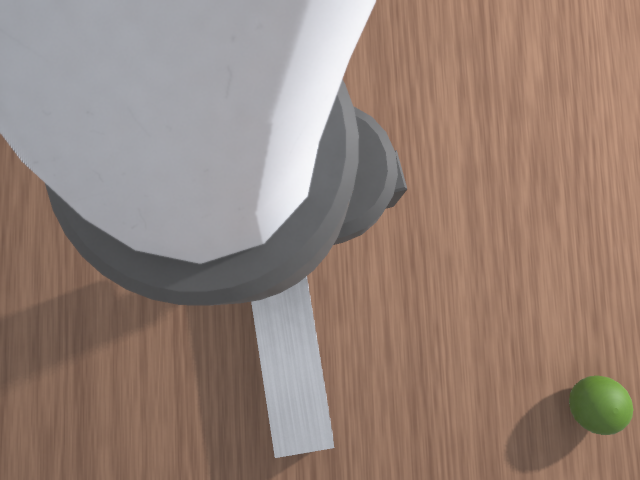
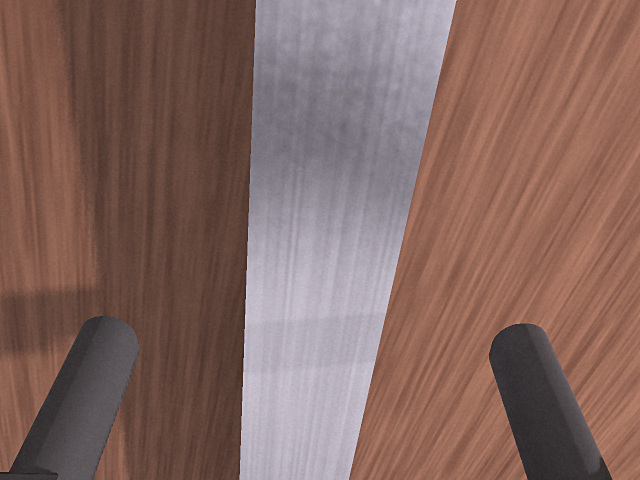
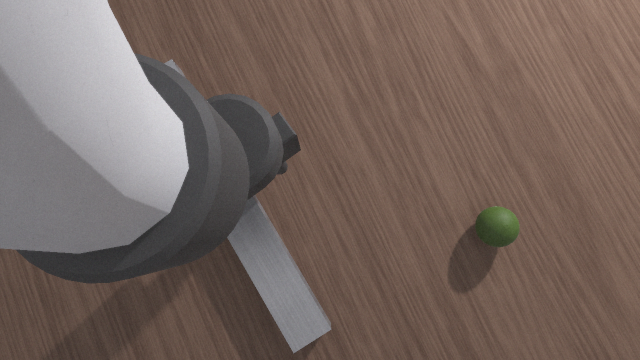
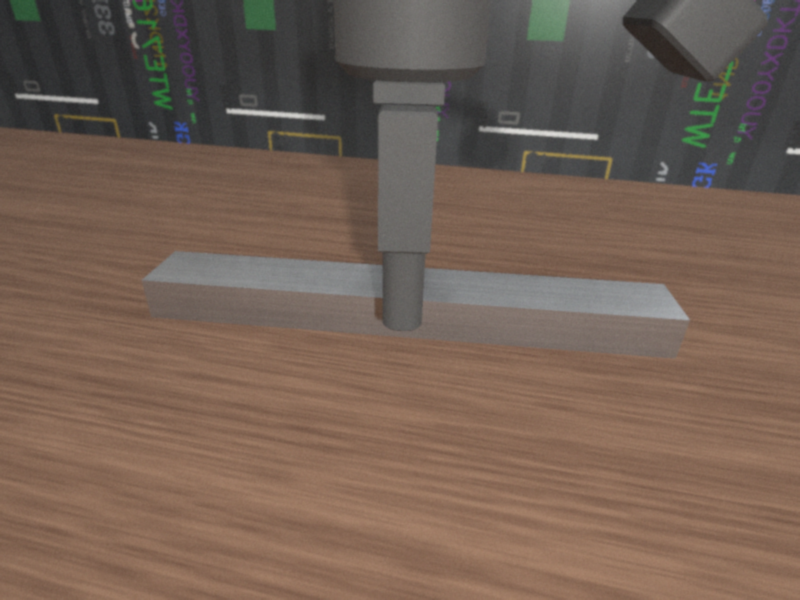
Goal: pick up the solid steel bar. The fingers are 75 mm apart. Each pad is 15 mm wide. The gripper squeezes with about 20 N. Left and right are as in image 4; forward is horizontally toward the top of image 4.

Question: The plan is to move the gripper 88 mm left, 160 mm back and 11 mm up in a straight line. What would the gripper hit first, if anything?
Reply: Nothing
